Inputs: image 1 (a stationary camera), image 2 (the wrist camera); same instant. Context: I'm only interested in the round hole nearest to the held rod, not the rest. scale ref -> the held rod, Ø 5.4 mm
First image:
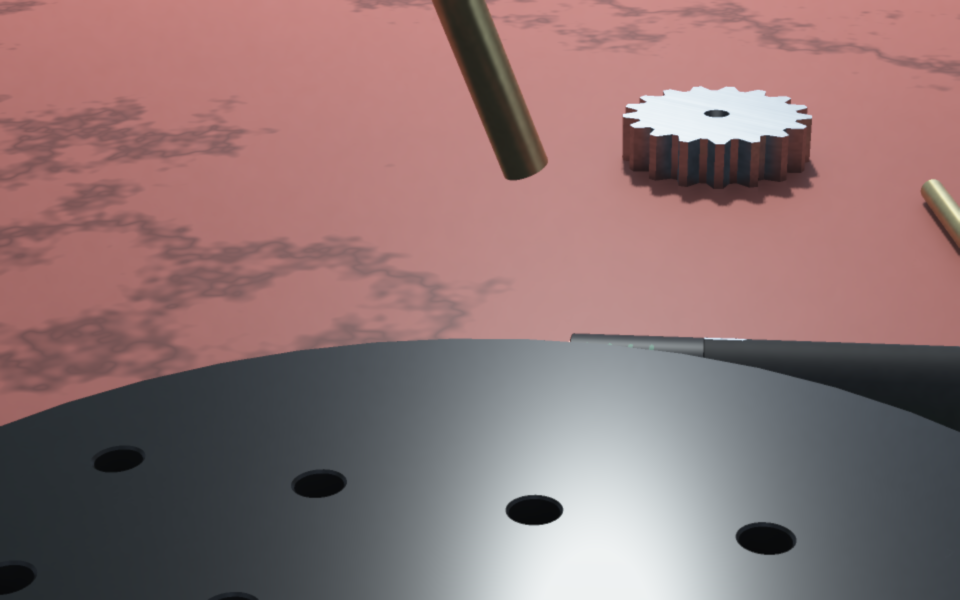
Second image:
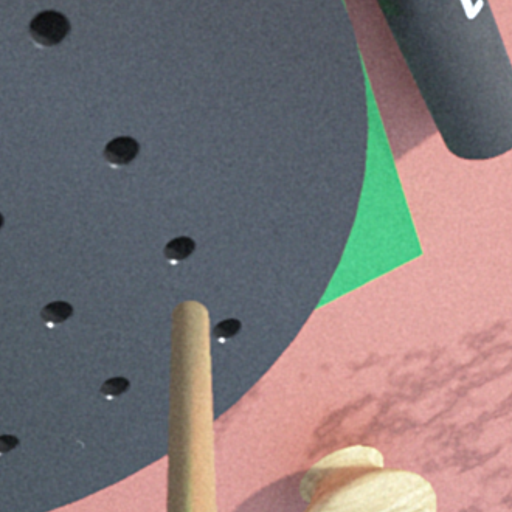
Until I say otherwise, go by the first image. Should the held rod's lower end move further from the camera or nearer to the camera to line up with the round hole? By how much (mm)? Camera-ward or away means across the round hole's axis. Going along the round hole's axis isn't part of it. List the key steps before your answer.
The first image: tip at (526, 167), round hole at (534, 509)
The second image: tip at (189, 316), round hole at (121, 152)
Let g be the gap along the axis, d the offset away from the first image's camera, and s the offset to the right in the first image
s ≈ -0.4 mm
In the first image it looks 38.9 mm out along the axis: 0.85 g + 0.53 d = 38.9
In the second image it looks 0.2 mm across the axis (right is positive): 0.93 d + 0.36 s = 0.2
Solving: g = 45.5 mm, d = 0.4 mm
So: Nearer, 0.4 mm
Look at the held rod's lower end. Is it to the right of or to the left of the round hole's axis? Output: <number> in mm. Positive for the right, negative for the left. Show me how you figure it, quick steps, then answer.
Tip at (526, 167), round hole at (534, 509)
Gap along the axis ≈ 45.5 mm
Pushed straight in, it lands at (531, 508)
Its miss has a component of 3.3 px to the left
Scale that way ≈ 7.93 px/mm
Offset = 3.3 / 7.93 = 0.4 mm
So: -0.4
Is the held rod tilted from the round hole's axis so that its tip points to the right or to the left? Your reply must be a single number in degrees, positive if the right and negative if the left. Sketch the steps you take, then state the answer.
Tip at (526, 167)
10 mm back along its center line: (495, 91)
If it were straight, that would be at (524, 83)
The difference has a component of 29.6 px to the left
At about 8.94 px/mm, that's 29.6 / 8.94 = 3.3 mm
Its back end leans asin(3.3 / 10) = 19° that way, so its tip points to the right
So: 19
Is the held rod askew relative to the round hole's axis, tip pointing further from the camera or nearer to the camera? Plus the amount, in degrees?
Further, 5°
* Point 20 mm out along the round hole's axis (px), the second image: (147, 215)
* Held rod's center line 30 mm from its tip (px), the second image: (190, 458)
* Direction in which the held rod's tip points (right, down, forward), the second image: [0.00, -0.41, 0.91]
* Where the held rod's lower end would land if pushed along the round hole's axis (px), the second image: (121, 149)
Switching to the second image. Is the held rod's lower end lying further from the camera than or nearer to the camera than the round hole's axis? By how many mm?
Nearer, 0.5 mm
